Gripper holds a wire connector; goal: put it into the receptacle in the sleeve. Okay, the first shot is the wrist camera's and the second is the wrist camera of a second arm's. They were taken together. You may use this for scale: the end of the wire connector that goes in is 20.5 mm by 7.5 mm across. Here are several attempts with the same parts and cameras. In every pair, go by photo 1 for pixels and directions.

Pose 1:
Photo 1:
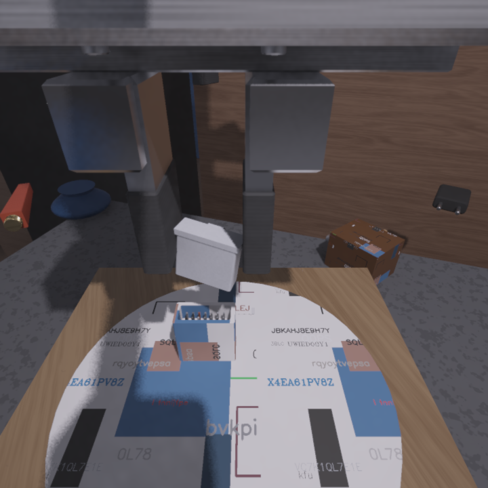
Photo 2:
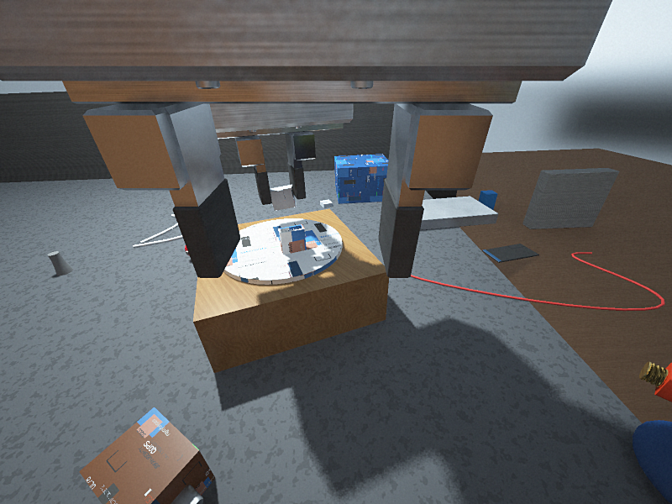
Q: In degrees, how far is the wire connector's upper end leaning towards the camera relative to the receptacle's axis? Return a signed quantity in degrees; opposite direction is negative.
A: 2
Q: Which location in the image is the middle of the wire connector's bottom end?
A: (206, 276)
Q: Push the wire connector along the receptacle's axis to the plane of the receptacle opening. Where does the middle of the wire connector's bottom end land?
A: (209, 318)

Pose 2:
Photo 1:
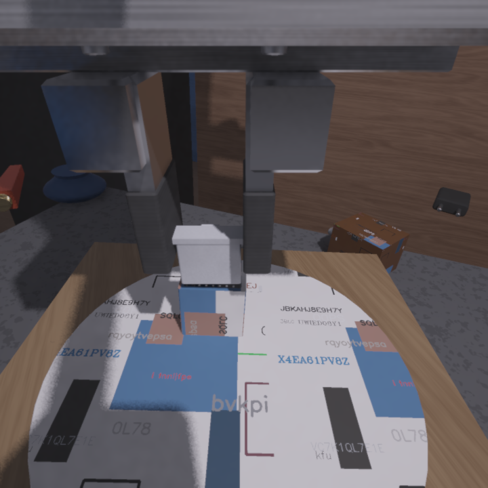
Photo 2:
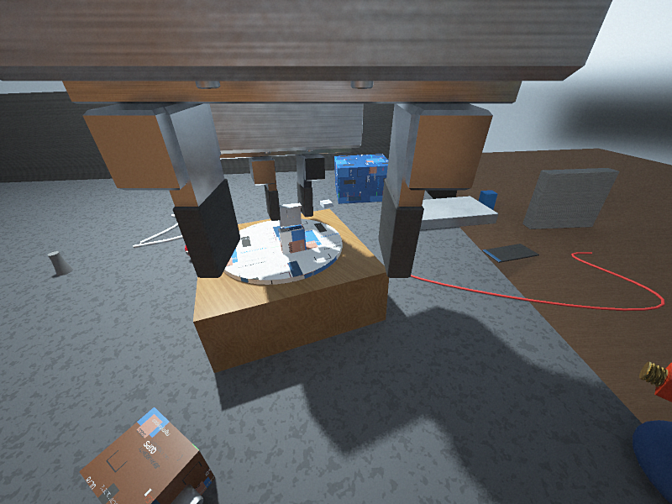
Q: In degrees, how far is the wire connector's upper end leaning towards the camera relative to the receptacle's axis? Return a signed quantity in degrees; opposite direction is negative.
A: 1
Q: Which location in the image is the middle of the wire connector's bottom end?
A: (212, 277)
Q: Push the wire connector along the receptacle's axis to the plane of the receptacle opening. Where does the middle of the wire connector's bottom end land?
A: (212, 284)

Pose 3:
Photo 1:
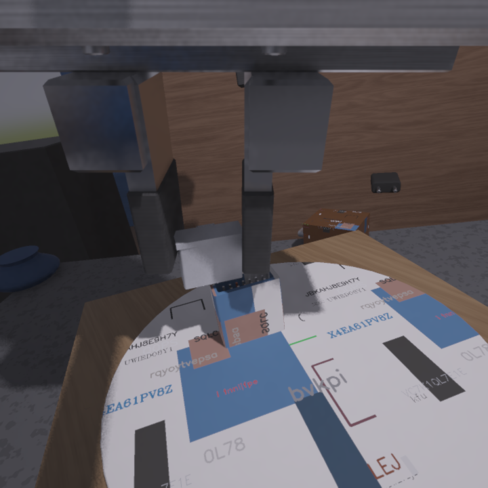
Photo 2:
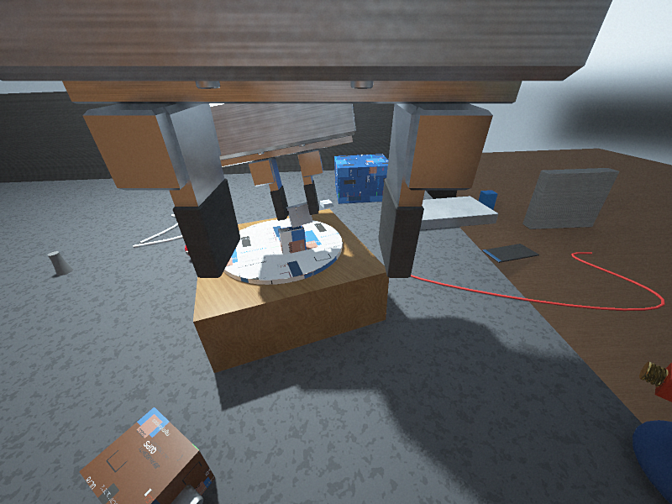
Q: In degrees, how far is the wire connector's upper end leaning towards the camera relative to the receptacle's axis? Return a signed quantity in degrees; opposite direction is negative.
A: 9
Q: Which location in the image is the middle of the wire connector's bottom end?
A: (212, 277)
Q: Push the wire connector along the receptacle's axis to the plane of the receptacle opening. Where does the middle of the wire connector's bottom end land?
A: (213, 285)

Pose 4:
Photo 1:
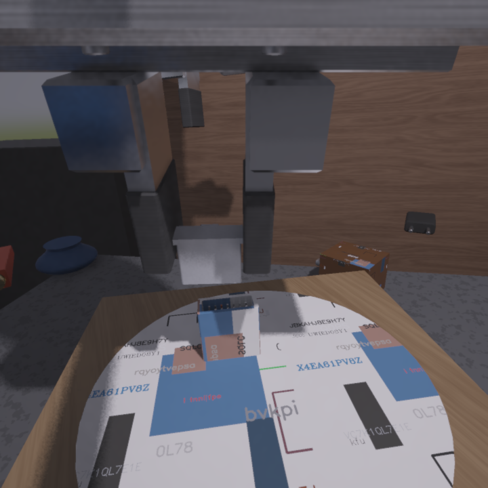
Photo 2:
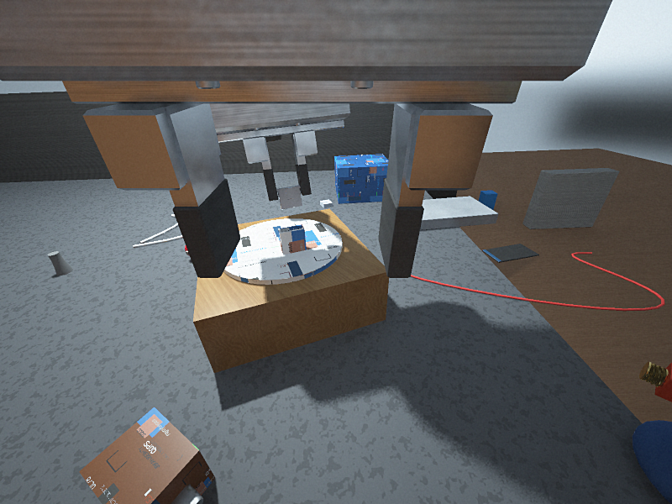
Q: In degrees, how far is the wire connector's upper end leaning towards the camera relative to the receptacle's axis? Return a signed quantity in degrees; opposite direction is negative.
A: 12
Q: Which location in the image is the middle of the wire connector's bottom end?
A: (212, 277)
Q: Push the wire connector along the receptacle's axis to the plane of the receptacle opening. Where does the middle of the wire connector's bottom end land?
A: (216, 318)

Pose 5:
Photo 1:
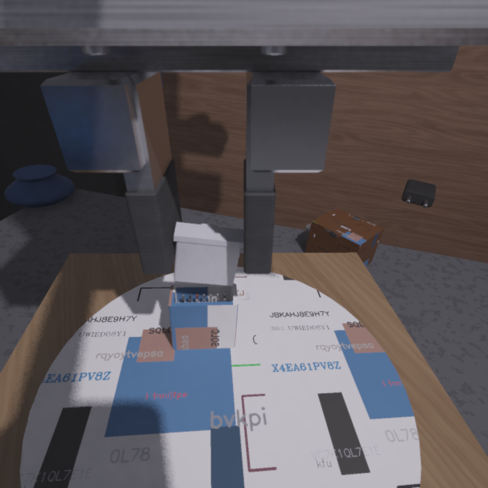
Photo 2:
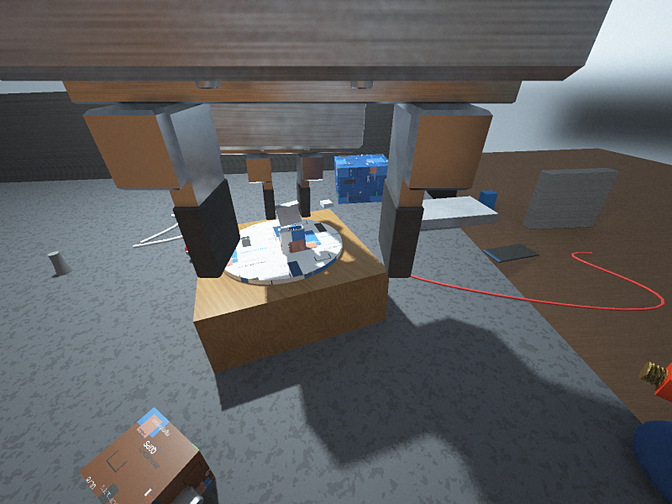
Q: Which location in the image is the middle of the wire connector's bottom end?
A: (204, 276)
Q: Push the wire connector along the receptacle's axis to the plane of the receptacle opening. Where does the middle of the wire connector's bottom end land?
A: (204, 290)
